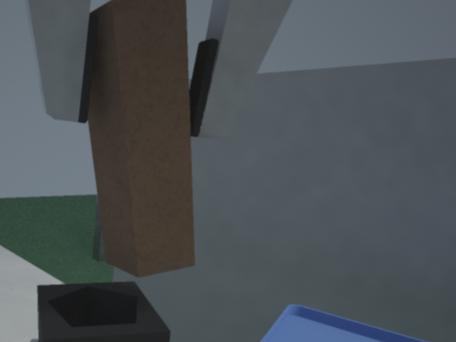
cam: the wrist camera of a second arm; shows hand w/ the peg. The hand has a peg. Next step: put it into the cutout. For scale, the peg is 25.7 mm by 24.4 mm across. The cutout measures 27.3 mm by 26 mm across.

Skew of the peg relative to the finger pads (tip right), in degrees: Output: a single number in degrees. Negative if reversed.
+13.8

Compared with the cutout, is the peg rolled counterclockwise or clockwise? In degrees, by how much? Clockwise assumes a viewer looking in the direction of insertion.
2.2° counterclockwise

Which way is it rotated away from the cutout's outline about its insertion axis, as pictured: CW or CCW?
CCW

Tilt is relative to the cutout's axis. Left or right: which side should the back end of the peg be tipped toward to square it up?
Right

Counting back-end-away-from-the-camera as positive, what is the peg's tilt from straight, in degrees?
-2.6 degrees

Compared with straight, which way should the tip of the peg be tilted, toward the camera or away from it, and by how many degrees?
Toward the camera, 2.6°

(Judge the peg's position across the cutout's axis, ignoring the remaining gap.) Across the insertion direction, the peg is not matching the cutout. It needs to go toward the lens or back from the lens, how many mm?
Toward the lens, 7.8 mm.

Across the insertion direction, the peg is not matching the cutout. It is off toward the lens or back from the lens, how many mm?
Back from the lens, 7.8 mm.

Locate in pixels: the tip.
[152, 258]

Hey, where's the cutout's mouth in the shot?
[96, 305]

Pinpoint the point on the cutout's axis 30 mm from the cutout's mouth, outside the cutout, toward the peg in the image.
[99, 200]

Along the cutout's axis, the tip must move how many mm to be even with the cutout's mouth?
12.5 mm

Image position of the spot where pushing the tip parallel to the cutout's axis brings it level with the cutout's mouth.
[148, 297]
